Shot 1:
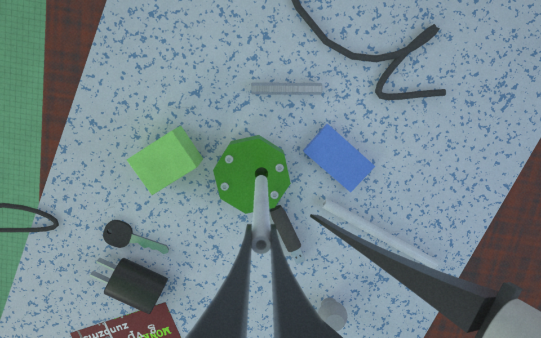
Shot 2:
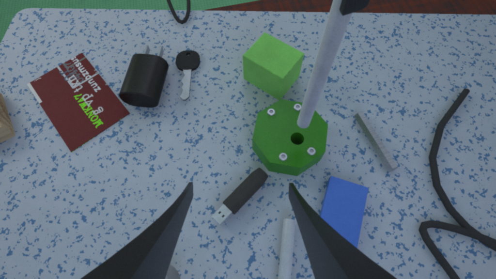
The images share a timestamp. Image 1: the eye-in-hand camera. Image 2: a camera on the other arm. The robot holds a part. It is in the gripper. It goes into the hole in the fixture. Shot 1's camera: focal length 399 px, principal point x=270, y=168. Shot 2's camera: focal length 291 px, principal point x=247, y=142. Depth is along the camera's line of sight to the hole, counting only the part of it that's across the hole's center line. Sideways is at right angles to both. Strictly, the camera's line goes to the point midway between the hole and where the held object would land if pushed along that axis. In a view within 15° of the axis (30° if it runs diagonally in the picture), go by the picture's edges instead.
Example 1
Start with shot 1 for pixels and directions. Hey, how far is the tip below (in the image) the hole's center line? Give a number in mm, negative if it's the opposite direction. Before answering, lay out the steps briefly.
Tip at x=261, y=181, hole at x=261, y=173
Gap along the axis ≈ 23.9 mm
Pushed straight in, it lands at x=261, y=173
Its miss has a component of 1.0 px up in the image
Scale that way ≈ 1.34 px/mm
Offset = 1.0 / 1.34 = 0.7 mm
=> -0.7

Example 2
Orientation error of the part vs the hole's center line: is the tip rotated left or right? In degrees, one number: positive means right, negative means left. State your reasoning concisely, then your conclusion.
Tip at x=261, y=181
50 mm back along its center line: x=261, y=203
If it were straight, that would be at x=261, y=203
The difference has a component of 0.2 px right
At about 1.84 px/mm, that's 0.2 / 1.84 = 0.1 mm
Its back end leans asin(0.1 / 50) = 0° that way
=> 0

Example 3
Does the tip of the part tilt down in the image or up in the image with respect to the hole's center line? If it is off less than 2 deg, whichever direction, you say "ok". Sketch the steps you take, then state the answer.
Tip at x=261, y=181
50 mm back along its center line: x=261, y=203
If it were straight, that would be at x=261, y=203
The difference has a component of 0.1 px up in the image
At about 1.76 px/mm, that's 0.1 / 1.76 = 0.1 mm
Its back end leans asin(0.1 / 50) = 0° that way
=> ok
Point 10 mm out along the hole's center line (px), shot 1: x=261, y=177
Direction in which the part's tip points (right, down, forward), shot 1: [-0.02, -0.22, 0.98]
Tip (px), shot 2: x=303, y=122
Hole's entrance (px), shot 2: x=297, y=138
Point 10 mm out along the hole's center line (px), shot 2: x=299, y=132
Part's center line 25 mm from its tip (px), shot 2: x=310, y=102
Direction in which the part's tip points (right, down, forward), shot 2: [0.01, 0.41, 0.91]
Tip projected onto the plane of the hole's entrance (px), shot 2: x=298, y=138
